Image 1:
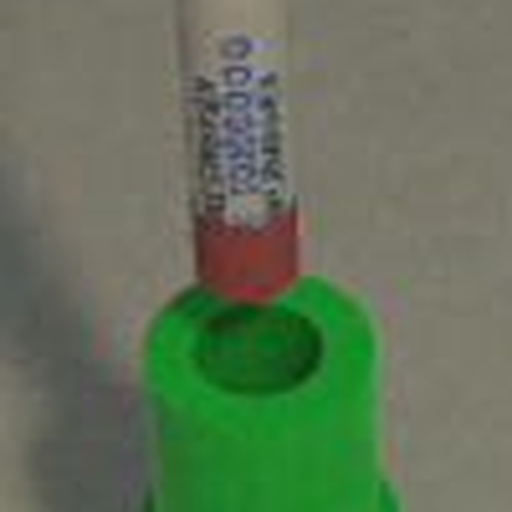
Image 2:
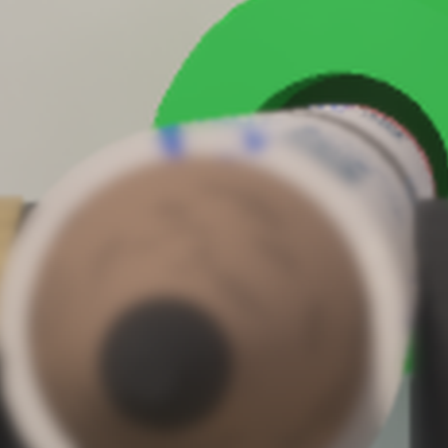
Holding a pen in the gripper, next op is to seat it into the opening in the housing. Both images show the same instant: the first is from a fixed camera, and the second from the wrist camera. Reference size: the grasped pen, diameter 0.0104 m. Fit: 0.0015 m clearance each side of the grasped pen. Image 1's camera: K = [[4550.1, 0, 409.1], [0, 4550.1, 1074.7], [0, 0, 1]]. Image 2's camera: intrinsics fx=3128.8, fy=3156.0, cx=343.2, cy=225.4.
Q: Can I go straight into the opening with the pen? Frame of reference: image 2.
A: Yes. It's lined up and straight, so slide it straight in.
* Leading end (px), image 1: (247, 273)
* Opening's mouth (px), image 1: (258, 349)
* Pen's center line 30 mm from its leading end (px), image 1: (232, 36)
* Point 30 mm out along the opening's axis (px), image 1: (244, 121)
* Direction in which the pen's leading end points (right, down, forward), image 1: [0.02, 0.60, 0.80]
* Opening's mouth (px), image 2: (340, 185)
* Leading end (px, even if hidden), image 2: (343, 197)
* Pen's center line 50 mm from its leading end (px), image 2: (297, 240)
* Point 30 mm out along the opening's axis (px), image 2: (317, 204)
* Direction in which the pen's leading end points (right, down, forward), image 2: [0.04, -0.04, 1.00]
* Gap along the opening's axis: 1.01 cm
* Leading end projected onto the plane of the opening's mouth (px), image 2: (349, 191)
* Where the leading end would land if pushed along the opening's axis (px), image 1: (252, 347)
